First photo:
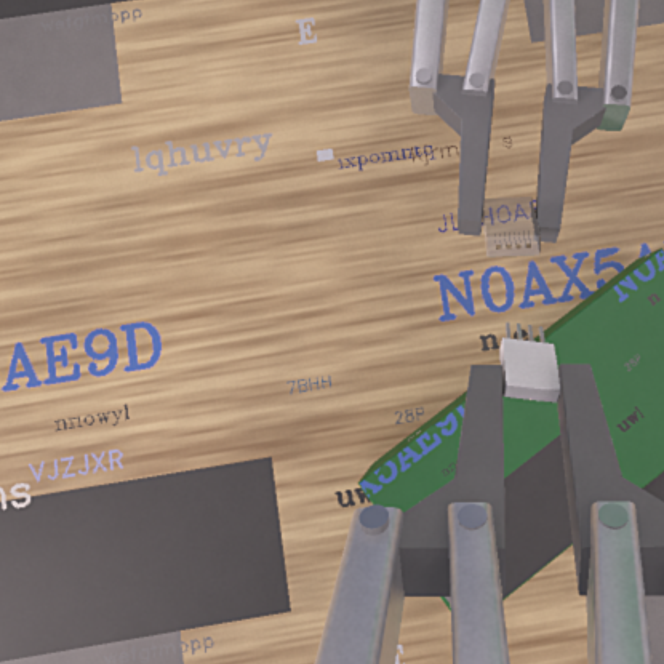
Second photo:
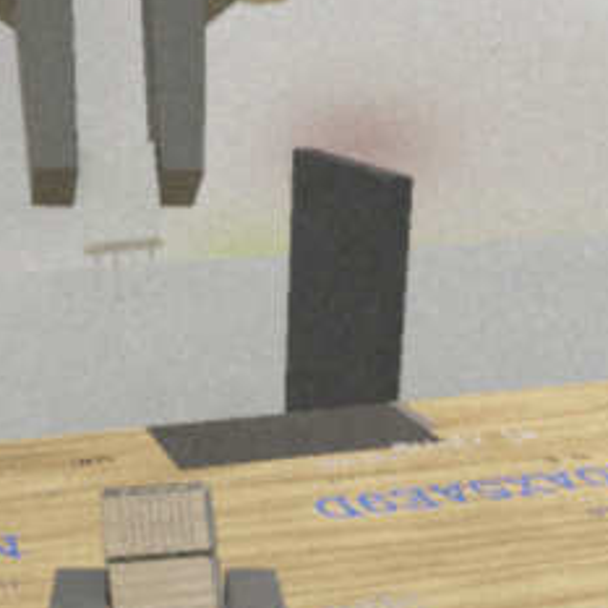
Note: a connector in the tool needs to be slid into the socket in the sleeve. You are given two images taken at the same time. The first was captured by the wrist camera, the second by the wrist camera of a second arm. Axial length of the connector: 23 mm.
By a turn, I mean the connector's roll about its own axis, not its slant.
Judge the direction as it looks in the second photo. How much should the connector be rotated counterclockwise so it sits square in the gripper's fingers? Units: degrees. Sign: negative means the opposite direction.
-11
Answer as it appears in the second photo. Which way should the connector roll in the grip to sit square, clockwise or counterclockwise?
Clockwise
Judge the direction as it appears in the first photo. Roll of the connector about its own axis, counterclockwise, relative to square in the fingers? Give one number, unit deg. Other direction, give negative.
-11
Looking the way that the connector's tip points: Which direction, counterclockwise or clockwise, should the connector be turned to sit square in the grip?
Counterclockwise
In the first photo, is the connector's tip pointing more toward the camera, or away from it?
Away
